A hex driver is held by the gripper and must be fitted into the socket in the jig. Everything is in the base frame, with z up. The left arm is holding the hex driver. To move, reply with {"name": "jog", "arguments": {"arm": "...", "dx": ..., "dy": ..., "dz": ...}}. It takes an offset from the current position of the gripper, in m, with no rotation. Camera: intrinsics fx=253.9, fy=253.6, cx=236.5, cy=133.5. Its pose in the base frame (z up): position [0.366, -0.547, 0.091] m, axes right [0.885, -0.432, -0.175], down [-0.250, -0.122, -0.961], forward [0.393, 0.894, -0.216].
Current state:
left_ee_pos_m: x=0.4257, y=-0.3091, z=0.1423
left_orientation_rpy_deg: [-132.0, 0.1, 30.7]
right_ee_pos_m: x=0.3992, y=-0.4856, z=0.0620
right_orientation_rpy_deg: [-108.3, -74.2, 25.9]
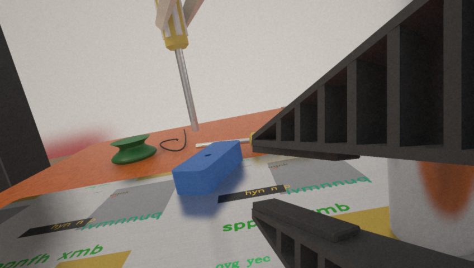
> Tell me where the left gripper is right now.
x=0.4257, y=-0.3091, z=0.1423

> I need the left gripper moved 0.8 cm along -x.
{"name": "jog", "arguments": {"arm": "left", "dx": -0.0080, "dy": 0.0000, "dz": 0.0000}}
